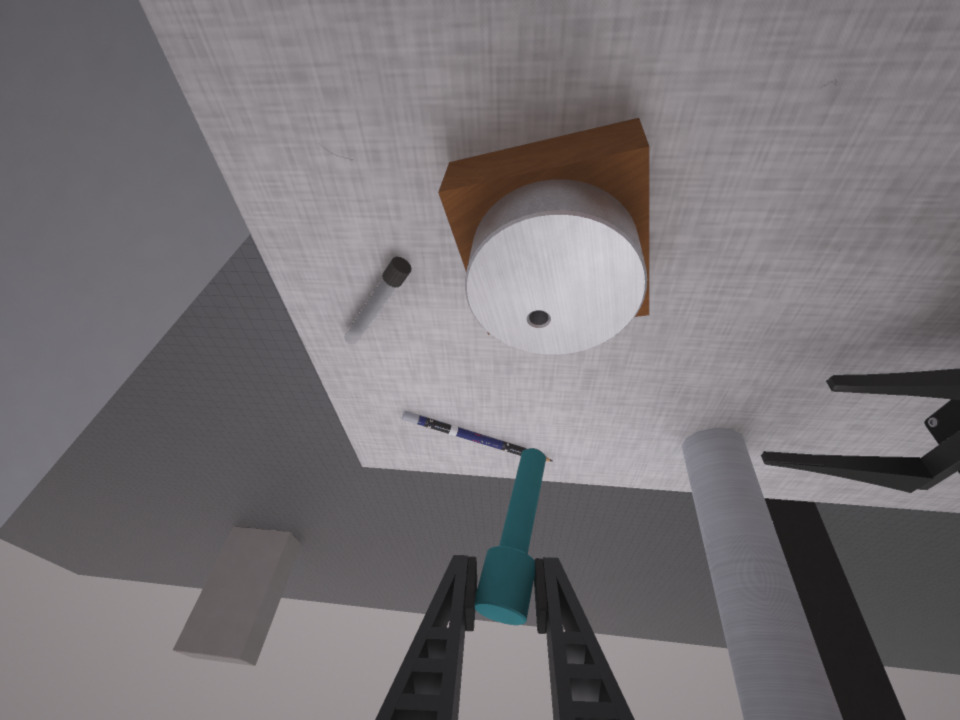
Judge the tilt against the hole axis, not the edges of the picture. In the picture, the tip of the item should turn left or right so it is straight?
left
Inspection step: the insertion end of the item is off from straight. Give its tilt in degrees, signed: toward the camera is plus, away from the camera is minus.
-3°
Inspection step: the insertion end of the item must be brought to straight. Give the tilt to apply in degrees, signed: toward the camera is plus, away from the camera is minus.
3°
